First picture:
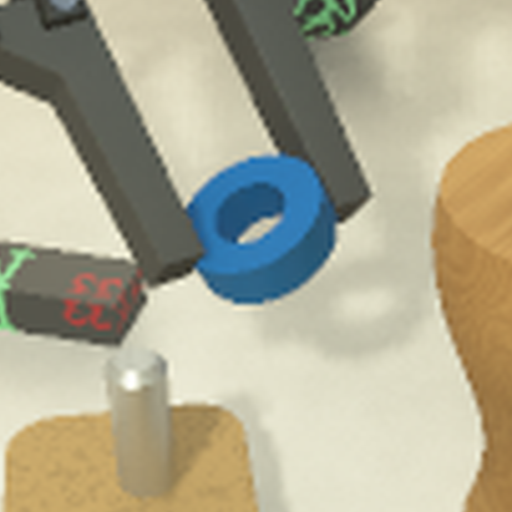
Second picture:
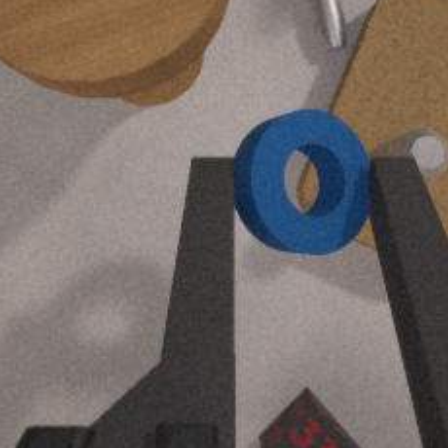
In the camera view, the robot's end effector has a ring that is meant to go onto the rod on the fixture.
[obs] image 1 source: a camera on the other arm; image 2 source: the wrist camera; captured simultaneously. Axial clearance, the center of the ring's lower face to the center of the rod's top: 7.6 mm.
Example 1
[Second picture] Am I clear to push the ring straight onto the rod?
Not yet. Tilt the ring's tail end 24.7° to the left, pivoting on its leading end. Move the ring 29 mm to the right and 6 mm toward the top of the picture. Then push it straight on.
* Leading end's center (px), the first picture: x=268, y=245
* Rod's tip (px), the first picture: x=134, y=359
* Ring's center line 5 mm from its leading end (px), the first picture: x=257, y=226
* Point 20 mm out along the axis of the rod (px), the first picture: x=123, y=252
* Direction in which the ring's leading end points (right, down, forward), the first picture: [0.34, 0.53, 0.77]
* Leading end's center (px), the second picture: x=290, y=182
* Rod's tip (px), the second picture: x=428, y=152
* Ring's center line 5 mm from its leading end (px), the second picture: x=304, y=180
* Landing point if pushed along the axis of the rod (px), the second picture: x=286, y=183
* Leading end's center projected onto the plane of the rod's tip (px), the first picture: x=269, y=283
